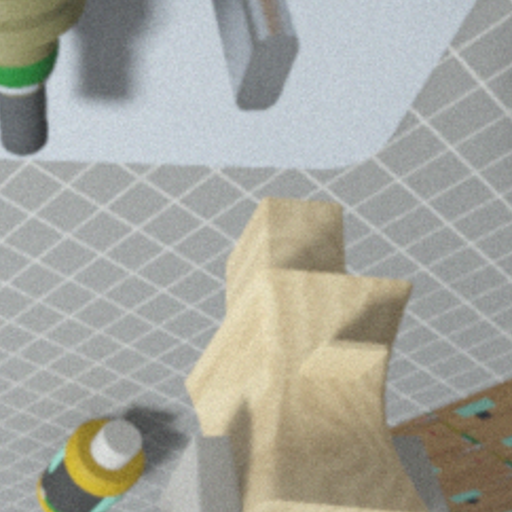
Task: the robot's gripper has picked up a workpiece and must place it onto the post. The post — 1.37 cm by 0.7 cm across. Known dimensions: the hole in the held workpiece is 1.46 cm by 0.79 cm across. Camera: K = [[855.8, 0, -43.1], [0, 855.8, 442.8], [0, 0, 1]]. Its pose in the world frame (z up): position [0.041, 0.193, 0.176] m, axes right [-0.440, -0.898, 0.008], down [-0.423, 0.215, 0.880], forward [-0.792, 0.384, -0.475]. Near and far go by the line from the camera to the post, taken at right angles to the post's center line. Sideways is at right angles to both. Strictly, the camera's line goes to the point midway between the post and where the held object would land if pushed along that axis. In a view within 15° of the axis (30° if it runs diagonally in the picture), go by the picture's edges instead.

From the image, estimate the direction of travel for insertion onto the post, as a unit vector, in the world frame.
[0.00, 0.00, -1.00]

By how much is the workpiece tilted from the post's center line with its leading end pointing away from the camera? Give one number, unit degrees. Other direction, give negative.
-5

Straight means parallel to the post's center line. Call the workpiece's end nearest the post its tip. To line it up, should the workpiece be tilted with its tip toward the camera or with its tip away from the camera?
Tilt it 5° with its tip away from the camera.

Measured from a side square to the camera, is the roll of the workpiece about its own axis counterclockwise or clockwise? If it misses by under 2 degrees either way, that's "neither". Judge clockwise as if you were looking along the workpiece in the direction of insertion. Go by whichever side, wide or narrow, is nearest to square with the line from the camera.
clockwise

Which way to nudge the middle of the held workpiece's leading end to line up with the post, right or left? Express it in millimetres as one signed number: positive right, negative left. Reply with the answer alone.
4

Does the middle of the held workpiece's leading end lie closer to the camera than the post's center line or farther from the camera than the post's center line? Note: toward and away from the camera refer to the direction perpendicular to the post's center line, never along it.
farther

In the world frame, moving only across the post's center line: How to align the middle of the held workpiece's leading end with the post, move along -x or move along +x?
+x

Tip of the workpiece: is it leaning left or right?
Right.

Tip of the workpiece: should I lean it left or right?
Left.

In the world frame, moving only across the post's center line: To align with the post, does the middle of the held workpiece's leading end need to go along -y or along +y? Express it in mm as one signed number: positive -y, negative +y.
3

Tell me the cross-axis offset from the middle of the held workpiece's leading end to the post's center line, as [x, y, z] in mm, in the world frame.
[7.2, -3.3, 0.0]

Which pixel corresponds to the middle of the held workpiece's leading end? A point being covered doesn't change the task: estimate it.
(280, 234)

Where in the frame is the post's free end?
(266, 75)

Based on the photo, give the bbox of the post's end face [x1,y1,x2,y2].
[235, 35, 299, 111]

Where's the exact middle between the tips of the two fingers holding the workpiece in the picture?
(280, 470)

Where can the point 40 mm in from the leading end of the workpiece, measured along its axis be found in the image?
(287, 493)

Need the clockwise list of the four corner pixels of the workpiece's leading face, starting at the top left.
(263, 194), (344, 201), (295, 269), (225, 262)

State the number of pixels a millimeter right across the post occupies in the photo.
7.2

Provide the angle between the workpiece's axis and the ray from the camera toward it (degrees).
57 degrees

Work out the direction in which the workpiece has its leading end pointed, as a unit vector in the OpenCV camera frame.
[0.10, -0.94, 0.33]

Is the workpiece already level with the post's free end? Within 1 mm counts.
no

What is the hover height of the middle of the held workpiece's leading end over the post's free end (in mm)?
25 mm

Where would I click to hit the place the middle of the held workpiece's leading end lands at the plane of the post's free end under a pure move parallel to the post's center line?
(251, 116)

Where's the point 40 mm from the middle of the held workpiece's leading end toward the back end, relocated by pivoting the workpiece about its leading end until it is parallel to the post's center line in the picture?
(340, 478)
